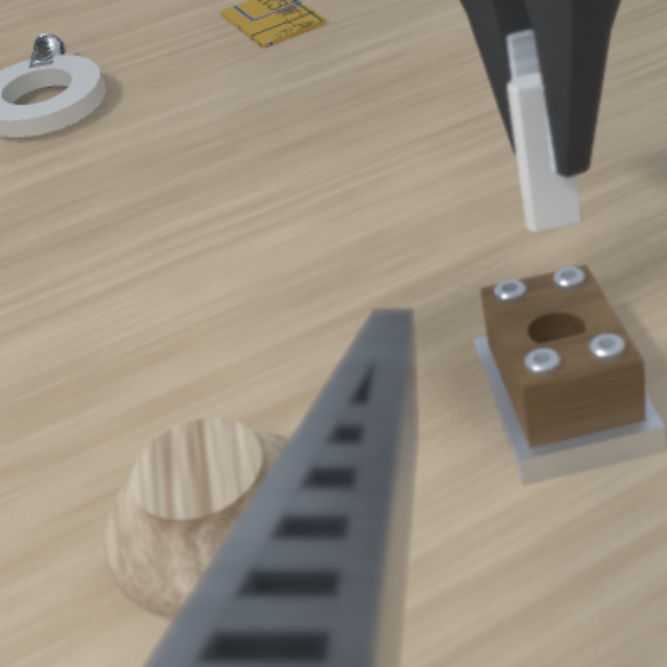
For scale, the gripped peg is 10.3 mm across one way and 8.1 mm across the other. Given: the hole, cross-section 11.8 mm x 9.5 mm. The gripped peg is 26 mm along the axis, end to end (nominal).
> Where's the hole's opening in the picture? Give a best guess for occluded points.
(556, 328)

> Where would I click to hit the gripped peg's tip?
(554, 223)

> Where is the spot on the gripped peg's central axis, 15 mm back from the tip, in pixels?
(544, 144)

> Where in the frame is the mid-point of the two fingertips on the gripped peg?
(550, 164)

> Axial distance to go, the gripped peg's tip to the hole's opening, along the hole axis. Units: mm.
27.2 mm

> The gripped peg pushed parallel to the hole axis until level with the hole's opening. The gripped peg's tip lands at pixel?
(564, 344)

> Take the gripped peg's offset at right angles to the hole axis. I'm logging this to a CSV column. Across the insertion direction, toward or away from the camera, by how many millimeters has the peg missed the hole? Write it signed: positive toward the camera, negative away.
5.4

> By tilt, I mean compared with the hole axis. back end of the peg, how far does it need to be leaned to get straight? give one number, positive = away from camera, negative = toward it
-8°

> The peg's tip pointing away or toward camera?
toward

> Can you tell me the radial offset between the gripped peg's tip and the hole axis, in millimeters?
5.6
